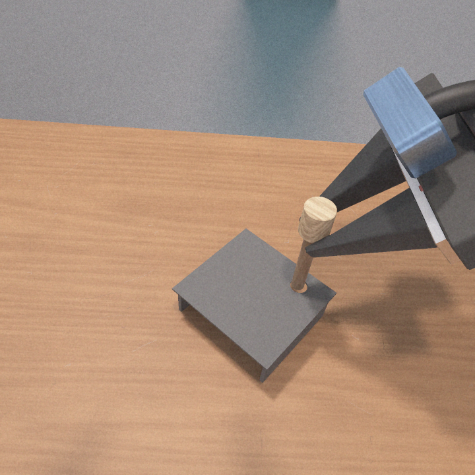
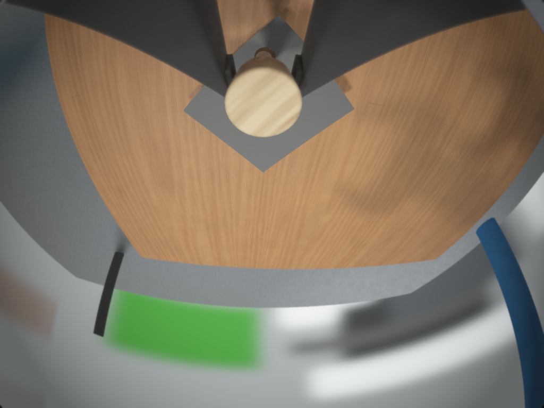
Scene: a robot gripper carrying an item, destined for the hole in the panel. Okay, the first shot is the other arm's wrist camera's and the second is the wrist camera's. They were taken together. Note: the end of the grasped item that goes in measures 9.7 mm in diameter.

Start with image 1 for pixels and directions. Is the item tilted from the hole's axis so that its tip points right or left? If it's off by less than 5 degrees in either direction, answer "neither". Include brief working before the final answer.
Tip at x=297, y=284
50 mm back along its center line: x=310, y=241
If it were straight, that would be at x=310, y=241
The difference has a component of 0.1 px right
At about 1.56 px/mm, that's 0.1 / 1.56 = 0.1 mm
Its rear end leans asin(0.1 / 50) = 0° that way
So: neither
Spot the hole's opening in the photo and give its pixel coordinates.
x=298, y=285
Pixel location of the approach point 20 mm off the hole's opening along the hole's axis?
x=303, y=269
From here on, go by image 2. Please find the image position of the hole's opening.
x=265, y=56
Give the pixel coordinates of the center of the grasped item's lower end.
x=263, y=58
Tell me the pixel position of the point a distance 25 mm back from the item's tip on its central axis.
x=263, y=65
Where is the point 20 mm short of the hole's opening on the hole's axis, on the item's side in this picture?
x=265, y=62
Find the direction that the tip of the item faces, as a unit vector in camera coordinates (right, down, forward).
[-0.03, -0.75, 0.66]
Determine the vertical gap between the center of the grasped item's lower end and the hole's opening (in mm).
0.2
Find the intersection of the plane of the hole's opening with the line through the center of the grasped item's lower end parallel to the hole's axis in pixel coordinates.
x=263, y=58
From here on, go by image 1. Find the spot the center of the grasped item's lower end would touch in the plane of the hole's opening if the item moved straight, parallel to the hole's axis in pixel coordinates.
x=297, y=284
